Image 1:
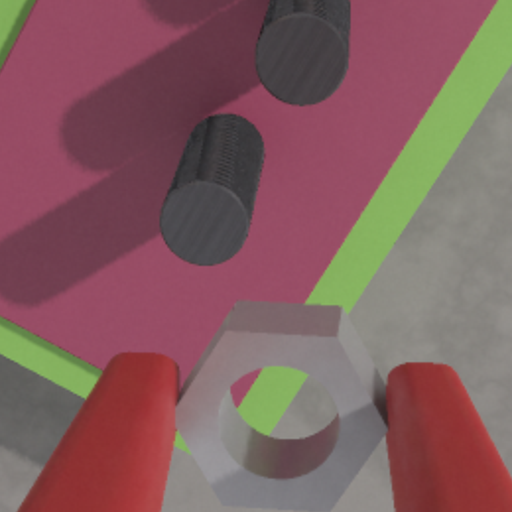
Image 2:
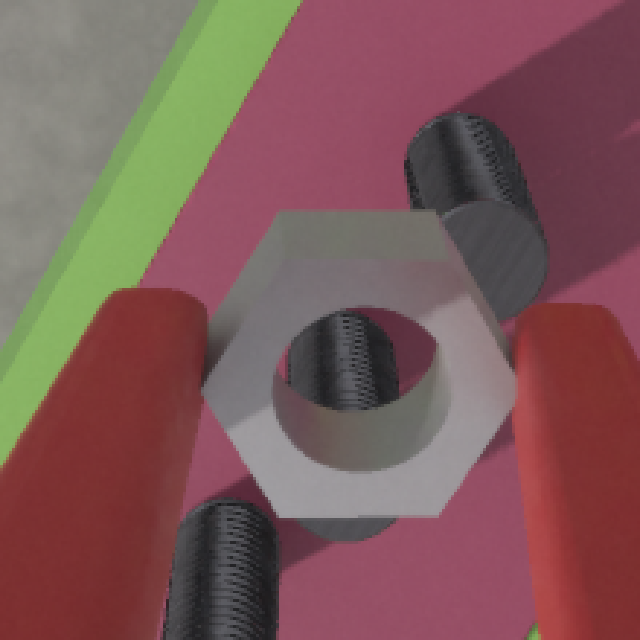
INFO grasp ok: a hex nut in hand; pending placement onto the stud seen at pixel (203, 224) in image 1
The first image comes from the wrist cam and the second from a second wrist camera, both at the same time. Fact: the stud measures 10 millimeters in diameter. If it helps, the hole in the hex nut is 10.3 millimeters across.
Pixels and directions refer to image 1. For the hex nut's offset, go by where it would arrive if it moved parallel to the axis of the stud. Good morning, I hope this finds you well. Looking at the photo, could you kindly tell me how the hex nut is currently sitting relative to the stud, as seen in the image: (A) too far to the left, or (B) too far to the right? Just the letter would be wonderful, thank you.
B

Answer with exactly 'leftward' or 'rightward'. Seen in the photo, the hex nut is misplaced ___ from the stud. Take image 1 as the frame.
rightward

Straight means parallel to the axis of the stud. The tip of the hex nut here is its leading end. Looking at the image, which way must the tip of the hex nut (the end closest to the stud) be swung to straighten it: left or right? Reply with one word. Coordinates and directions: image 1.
left

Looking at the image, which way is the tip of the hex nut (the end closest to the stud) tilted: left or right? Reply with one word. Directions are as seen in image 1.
right

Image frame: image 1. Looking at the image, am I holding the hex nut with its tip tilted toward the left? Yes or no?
No

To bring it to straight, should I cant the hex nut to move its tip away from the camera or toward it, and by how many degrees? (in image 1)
Tip toward the camera, 3.0°

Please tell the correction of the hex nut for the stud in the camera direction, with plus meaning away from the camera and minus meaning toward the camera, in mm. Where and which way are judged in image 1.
-2.7 mm

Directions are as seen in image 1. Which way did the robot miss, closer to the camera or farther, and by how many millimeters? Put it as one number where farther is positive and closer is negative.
+2.7 mm

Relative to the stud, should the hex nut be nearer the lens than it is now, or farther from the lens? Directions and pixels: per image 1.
Nearer
